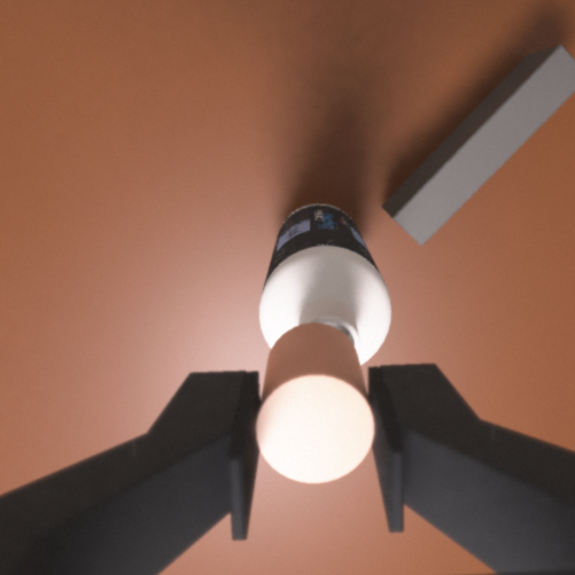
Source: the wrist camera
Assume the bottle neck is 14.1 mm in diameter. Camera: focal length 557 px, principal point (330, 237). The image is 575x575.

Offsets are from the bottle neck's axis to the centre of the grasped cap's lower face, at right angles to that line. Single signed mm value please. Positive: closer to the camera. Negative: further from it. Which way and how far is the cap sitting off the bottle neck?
1.1

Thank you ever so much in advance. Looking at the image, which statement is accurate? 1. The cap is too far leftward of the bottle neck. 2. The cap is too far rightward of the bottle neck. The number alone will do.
1

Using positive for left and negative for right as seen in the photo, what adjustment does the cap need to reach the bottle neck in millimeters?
-3.6 mm
